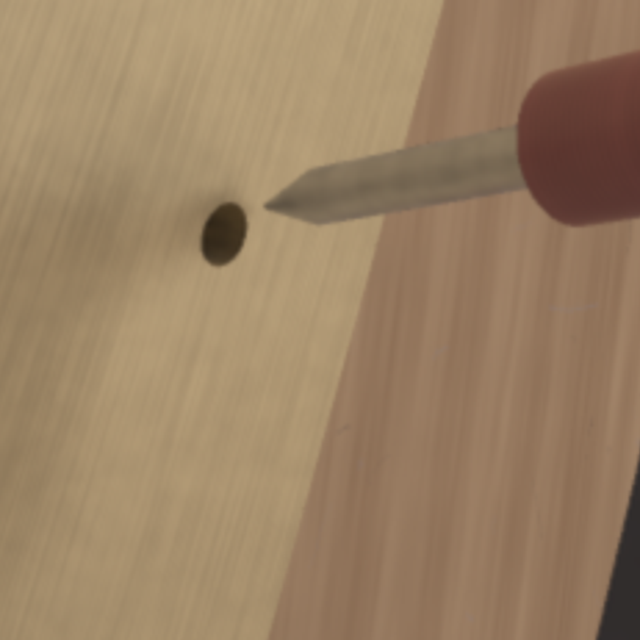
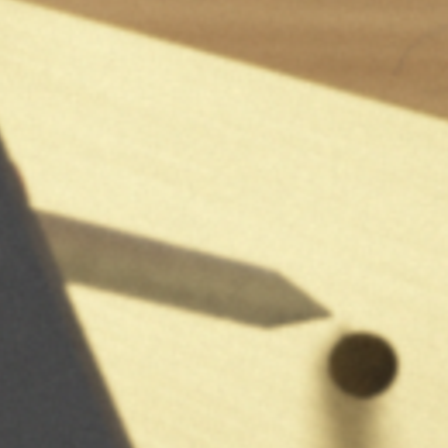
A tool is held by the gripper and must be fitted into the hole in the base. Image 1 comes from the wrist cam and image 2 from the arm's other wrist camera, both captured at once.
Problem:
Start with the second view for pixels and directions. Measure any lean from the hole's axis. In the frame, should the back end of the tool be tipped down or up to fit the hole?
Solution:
up
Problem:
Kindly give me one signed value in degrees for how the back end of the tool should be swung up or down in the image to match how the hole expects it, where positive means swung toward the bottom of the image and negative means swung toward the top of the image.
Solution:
-3°
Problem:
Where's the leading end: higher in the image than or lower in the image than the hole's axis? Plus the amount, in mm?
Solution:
2.7 mm higher
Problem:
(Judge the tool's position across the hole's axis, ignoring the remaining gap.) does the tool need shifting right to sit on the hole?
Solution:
yes
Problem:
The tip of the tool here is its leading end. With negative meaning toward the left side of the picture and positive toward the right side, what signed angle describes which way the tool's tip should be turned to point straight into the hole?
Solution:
-20°
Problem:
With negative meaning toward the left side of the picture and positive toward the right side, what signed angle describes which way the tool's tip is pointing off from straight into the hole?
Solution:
+20°
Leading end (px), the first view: (267, 206)
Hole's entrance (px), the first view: (224, 234)
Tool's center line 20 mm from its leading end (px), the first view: (491, 162)
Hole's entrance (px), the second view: (363, 364)
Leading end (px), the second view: (329, 314)
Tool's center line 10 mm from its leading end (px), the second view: (203, 283)
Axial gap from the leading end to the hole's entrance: 1.1 mm
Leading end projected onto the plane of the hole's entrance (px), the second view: (337, 320)
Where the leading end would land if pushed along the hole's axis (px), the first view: (253, 203)
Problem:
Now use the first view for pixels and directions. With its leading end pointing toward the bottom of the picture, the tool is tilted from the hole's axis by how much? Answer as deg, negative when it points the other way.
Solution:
14
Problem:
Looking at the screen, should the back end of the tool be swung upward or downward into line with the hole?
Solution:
downward
